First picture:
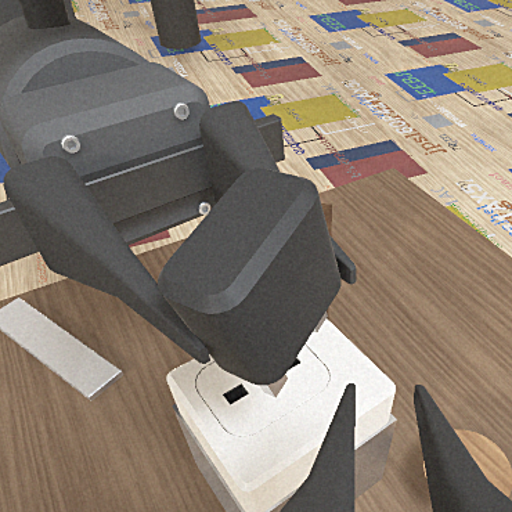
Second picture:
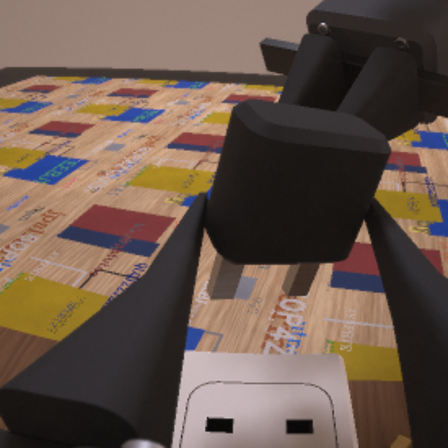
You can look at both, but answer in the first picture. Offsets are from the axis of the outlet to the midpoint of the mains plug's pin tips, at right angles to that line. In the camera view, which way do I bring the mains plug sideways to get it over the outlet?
To the left
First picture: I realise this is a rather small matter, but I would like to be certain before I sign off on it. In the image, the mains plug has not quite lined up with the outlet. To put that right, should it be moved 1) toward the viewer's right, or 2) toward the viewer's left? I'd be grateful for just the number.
2
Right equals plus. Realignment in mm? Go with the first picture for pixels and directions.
-11.3 mm
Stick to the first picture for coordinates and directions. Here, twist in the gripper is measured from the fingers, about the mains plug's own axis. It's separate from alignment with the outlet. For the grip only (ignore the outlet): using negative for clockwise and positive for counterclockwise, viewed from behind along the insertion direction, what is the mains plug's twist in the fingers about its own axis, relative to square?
22°
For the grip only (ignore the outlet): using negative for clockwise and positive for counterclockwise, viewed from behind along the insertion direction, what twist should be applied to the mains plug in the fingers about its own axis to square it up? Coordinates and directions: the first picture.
-22°
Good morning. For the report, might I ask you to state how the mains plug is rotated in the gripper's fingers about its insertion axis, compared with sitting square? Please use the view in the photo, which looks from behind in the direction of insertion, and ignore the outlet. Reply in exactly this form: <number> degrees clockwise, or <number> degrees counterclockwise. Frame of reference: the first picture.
22 degrees counterclockwise
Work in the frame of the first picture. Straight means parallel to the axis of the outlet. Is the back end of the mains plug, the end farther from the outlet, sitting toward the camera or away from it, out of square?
Toward the camera
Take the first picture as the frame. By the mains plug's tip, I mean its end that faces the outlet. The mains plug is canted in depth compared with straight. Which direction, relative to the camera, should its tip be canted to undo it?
Toward the camera
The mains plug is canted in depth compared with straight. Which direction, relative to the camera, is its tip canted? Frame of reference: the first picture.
Away from the camera
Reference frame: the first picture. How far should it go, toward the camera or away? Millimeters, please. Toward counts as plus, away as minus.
-16.4 mm
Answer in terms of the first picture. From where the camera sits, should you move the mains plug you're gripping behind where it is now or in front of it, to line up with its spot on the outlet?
Behind
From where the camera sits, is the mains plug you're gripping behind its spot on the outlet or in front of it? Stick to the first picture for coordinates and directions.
In front
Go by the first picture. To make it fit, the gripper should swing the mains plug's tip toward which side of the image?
Left
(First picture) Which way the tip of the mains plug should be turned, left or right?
It should be turned to the left.
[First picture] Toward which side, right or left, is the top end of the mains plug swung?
left
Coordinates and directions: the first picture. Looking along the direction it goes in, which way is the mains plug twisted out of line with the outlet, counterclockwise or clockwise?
It's twisted 22° counterclockwise out of line.
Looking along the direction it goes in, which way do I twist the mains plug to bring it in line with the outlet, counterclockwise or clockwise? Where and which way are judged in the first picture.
Twist it 22° clockwise.
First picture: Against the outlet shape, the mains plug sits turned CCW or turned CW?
CCW
